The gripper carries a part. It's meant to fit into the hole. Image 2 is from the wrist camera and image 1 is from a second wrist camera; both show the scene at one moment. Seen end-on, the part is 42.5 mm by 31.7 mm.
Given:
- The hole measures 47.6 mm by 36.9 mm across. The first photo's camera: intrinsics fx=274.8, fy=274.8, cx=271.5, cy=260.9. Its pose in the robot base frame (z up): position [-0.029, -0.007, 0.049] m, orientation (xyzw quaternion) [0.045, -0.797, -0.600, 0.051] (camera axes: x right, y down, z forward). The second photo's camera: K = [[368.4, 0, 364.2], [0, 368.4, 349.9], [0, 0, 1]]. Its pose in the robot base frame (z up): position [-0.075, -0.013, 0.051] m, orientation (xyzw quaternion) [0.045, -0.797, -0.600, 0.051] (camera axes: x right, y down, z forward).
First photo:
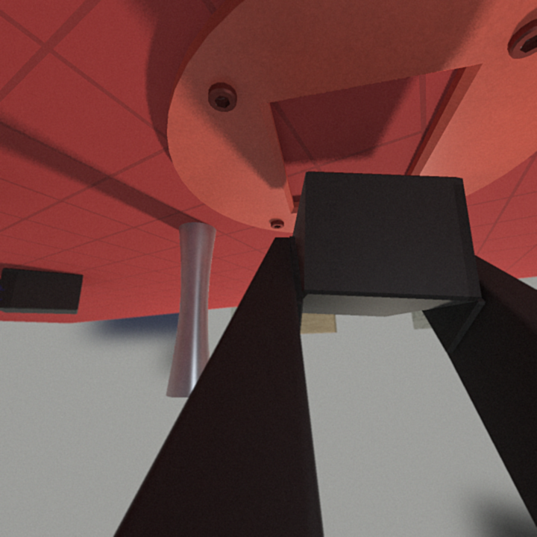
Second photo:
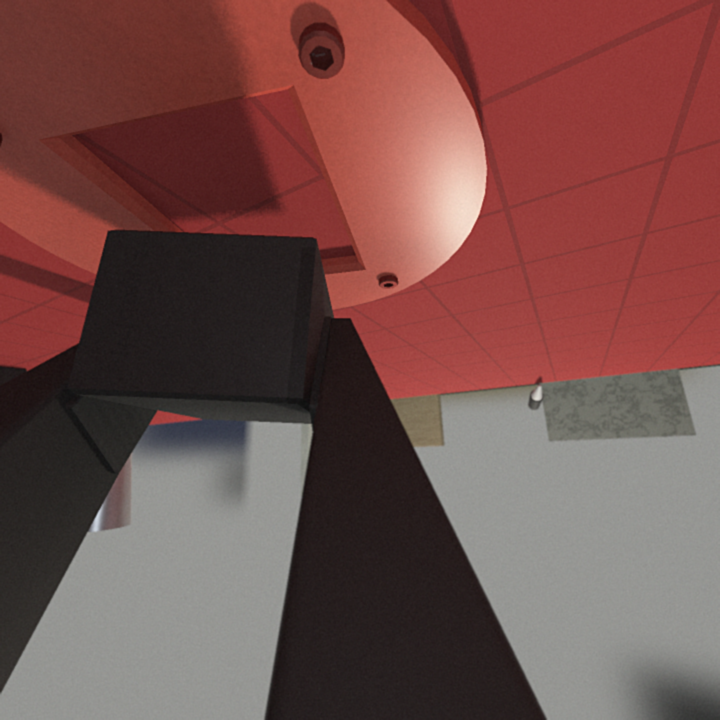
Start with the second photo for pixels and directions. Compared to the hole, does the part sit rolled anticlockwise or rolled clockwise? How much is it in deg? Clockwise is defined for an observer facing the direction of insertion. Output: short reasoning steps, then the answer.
Across its leading end, its midline runs from (180, 286) to (326, 292)
Matched to the hole, that would run from (188, 292) to (323, 286)
So it's rolled about 11° clockwise
Final answer: 11 degrees clockwise

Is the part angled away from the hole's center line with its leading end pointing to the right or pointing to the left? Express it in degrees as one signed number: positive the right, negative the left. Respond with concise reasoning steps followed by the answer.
Leading end at (253, 289)
20 mm back along its center line: (240, 385)
If it were straight, that would be at (247, 384)
The difference has a component of 7.0 px to the left
At about 5.45 px/mm, that's 7.0 / 5.45 = 1.3 mm
Its back end leans asin(1.3 / 20) = 4° that way, so its leading end points to the right
Final answer: 4

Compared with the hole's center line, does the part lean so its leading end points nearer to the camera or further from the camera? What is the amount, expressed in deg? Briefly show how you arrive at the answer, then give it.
Leading end at (253, 289)
20 mm back along its center line: (240, 385)
If it were straight, that would be at (247, 384)
The difference has a component of 0.7 px further from the camera
At about 0.96 px/mm, that's 0.7 / 0.96 = 0.7 mm
Its back end leans asin(0.7 / 20) = 2° that way, so its leading end points nearer to the camera
Final answer: 2 degrees nearer

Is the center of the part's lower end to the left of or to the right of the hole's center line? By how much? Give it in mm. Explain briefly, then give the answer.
Leading end at (253, 289), hole at (247, 222)
Gap along the axis ≈ 12.6 mm
Pushed straight in, it lands at (256, 236)
Its miss has a component of 10.4 px to the right
Scale that way ≈ 5.02 px/mm
Offset = 10.4 / 5.02 = 2.1 mm
Final answer: 2.1 mm right

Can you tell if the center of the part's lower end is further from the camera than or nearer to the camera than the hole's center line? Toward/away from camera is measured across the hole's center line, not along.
Further

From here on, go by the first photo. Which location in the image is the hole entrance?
(351, 166)

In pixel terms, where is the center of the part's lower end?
(353, 216)

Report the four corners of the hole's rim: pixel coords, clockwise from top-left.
(268, 108), (468, 73), (401, 199), (294, 211)

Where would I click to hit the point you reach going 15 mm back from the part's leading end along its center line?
(355, 268)

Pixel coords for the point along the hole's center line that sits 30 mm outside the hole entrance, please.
(365, 272)

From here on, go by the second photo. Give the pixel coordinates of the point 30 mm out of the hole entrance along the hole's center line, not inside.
(237, 365)

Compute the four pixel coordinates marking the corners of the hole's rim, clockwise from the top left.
(57, 146), (287, 97), (359, 267), (227, 283)

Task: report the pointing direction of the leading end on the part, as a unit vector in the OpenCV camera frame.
[0.04, -0.96, 0.26]

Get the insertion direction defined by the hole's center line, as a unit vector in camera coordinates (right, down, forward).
[-0.03, -0.96, 0.28]

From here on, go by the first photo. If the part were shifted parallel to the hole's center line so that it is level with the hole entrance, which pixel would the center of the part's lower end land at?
(348, 176)
